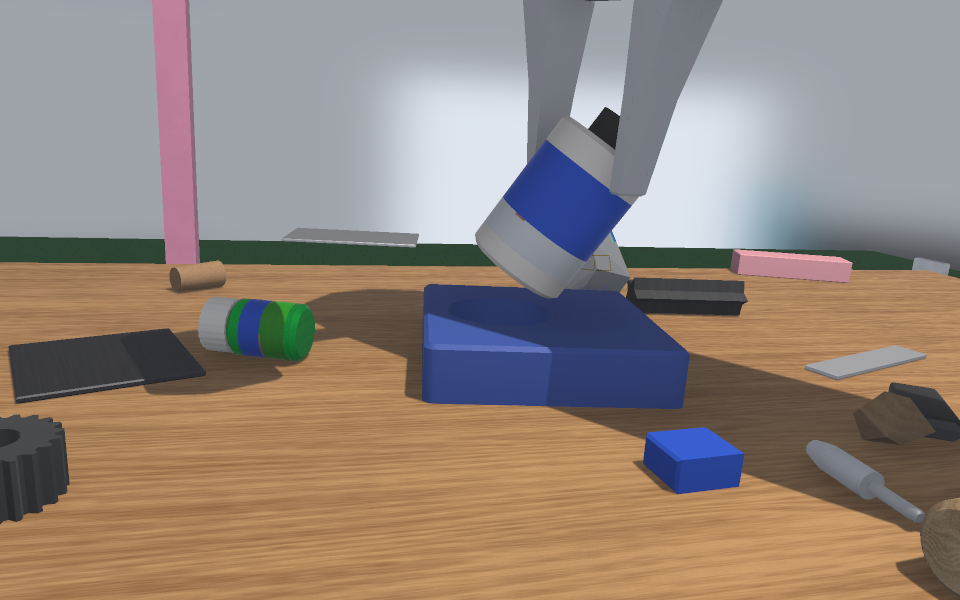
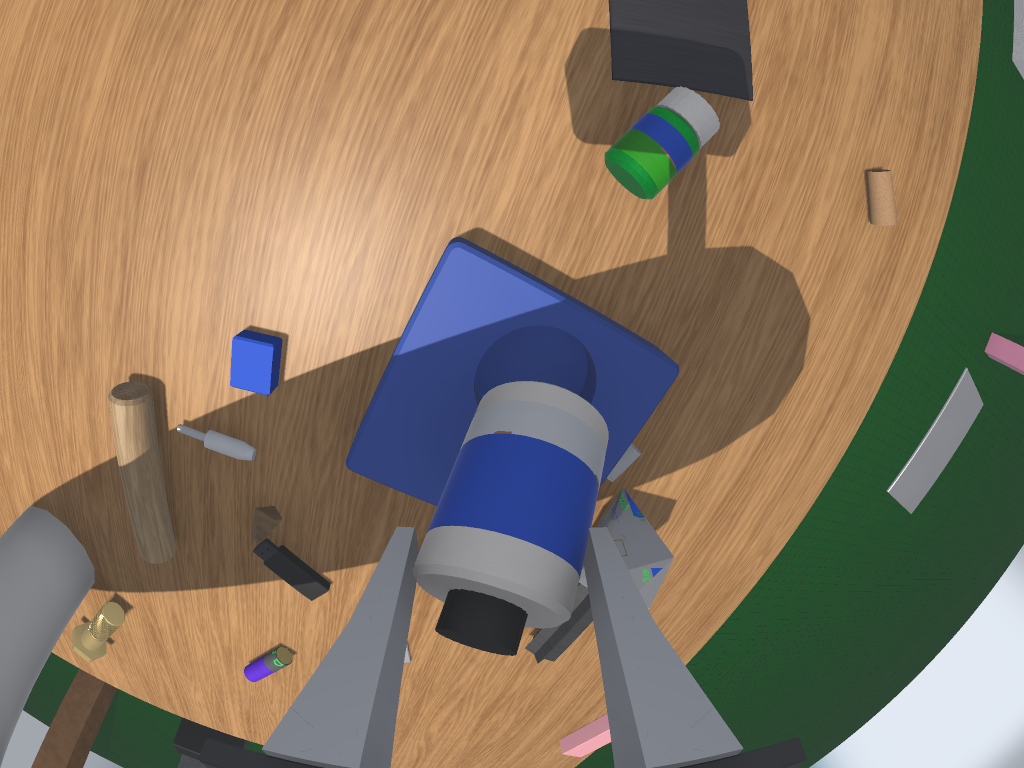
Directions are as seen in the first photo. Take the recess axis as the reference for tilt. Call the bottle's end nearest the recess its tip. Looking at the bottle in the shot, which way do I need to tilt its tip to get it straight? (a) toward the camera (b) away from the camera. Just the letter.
a
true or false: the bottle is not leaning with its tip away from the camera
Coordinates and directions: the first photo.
false
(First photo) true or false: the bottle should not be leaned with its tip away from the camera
true
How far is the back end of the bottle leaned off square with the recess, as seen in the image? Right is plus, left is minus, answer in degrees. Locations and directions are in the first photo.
33.4°
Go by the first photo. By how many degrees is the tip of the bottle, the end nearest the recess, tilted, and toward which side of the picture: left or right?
33.4° to the left
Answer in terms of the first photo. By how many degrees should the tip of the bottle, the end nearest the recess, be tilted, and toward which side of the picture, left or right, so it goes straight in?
33.4° to the right
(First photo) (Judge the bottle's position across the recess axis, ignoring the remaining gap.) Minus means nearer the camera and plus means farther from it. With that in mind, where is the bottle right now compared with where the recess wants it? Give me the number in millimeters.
+3.5 mm
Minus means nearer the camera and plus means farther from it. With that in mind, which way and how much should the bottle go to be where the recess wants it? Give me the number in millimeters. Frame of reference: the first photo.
-3.5 mm
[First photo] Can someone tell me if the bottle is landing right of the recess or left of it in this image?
It's landing right of it.
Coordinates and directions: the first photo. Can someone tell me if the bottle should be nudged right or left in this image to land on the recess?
It should be nudged left.
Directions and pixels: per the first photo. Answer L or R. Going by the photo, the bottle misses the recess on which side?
R
